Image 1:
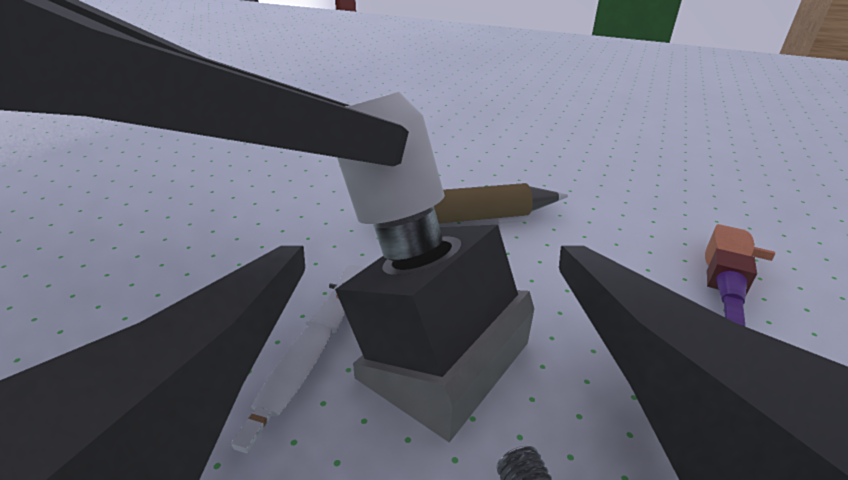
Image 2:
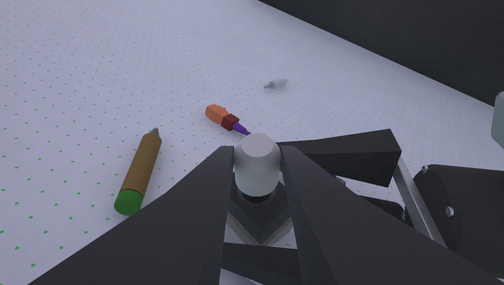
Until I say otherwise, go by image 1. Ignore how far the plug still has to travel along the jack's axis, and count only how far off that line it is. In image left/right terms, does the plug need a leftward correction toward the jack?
No

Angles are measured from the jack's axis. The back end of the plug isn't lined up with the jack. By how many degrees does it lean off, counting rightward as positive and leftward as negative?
+3°

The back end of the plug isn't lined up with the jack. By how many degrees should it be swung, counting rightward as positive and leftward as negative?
-3°
